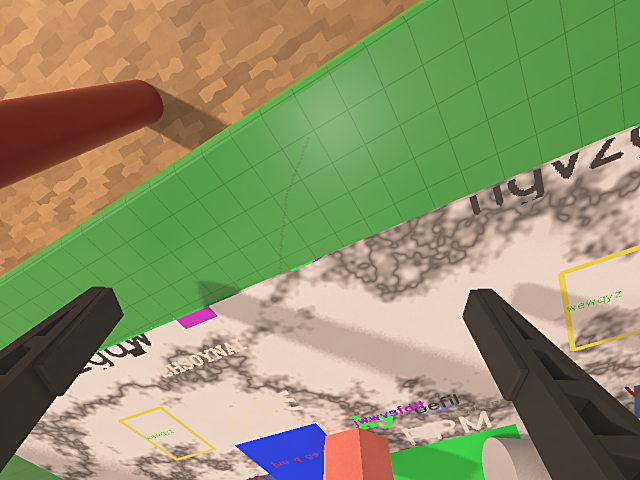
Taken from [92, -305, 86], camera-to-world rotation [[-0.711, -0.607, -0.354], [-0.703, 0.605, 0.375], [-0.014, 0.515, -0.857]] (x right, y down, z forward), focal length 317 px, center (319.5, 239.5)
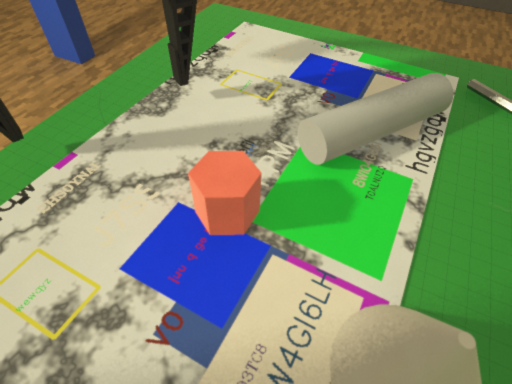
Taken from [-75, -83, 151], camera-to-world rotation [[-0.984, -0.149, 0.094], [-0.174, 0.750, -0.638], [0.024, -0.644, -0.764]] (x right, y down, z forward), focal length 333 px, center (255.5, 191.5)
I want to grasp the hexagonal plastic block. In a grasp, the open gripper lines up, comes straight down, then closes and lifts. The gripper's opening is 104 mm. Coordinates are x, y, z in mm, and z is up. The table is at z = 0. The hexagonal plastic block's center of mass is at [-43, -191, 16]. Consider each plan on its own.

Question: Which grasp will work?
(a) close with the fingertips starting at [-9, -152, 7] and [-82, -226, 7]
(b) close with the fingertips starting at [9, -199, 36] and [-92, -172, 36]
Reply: (a)

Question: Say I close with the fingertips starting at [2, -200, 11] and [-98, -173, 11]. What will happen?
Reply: It's held firmly, and lifts cleanly.

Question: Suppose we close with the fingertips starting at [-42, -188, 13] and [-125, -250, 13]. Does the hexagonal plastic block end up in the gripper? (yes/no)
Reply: no

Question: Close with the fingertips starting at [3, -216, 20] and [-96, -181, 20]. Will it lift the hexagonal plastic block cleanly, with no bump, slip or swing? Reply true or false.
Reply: true

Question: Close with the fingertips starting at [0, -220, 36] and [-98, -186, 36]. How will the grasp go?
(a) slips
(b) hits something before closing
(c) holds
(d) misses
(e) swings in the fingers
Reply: d

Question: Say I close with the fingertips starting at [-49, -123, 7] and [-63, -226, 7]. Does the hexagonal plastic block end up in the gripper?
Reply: No

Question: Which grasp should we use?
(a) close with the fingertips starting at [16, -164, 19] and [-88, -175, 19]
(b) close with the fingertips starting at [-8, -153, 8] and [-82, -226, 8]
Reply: (b)

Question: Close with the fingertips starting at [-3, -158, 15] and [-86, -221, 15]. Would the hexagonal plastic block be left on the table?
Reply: No.

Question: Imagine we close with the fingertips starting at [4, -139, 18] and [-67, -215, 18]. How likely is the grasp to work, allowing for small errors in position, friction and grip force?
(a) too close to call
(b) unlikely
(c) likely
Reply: c
